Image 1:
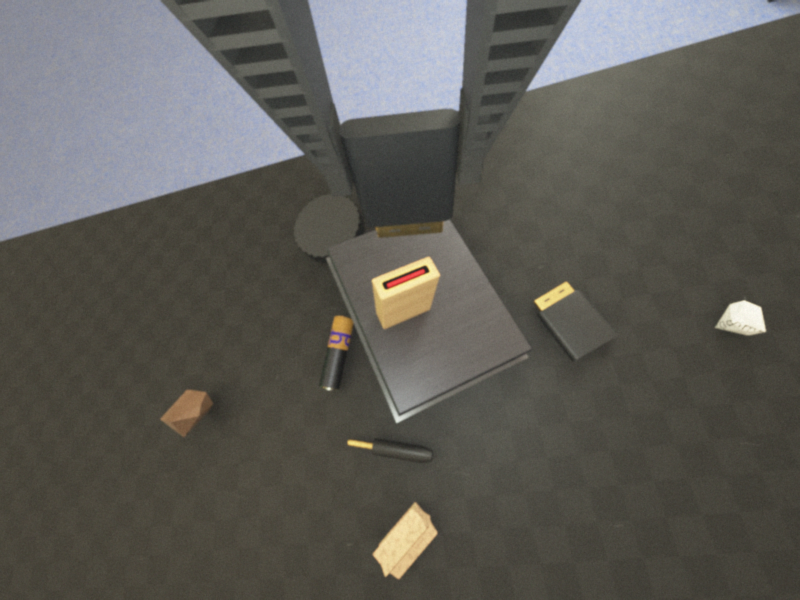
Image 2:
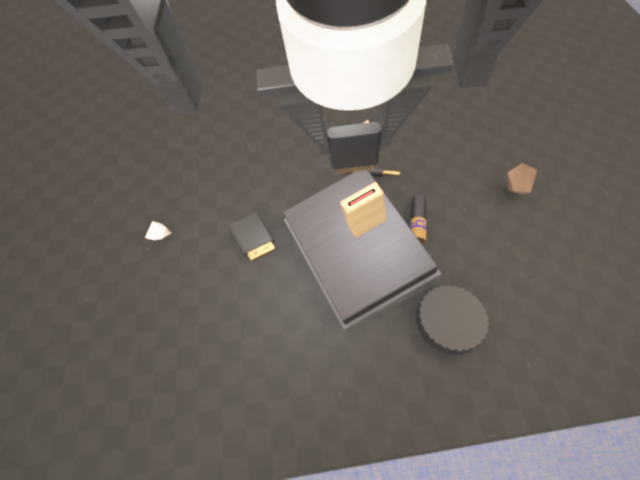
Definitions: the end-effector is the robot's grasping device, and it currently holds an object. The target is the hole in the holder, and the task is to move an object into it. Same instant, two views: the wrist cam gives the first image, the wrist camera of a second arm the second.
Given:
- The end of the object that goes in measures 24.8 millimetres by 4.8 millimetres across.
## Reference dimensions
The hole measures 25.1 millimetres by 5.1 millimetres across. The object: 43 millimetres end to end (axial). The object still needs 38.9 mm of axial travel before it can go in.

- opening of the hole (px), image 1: [406, 277]
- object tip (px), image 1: [410, 230]
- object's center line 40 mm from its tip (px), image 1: [400, 135]
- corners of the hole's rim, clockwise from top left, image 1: [380, 282], [426, 264], [431, 272], [385, 291]
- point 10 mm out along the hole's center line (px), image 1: [406, 267]
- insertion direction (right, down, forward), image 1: [-0.02, 0.39, 0.92]
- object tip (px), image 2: [355, 168]
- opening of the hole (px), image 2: [361, 197]
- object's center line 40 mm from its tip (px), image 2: [354, 133]
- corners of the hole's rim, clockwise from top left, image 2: [346, 202], [373, 187], [377, 191], [349, 207]
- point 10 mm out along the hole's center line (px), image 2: [360, 190]
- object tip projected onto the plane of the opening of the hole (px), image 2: [361, 197]
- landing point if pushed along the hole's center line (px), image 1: [406, 277]
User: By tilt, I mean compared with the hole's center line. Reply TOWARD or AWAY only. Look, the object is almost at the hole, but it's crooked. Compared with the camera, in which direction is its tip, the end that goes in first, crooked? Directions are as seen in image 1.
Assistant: TOWARD
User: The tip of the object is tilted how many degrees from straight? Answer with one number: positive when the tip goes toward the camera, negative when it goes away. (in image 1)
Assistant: +3°
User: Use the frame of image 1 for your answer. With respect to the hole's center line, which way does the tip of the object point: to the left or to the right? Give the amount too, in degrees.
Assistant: right, 7 deg
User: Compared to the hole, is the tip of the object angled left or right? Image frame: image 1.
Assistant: Right.
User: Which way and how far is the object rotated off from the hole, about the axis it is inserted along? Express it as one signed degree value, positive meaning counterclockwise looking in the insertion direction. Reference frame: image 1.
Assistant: -23°
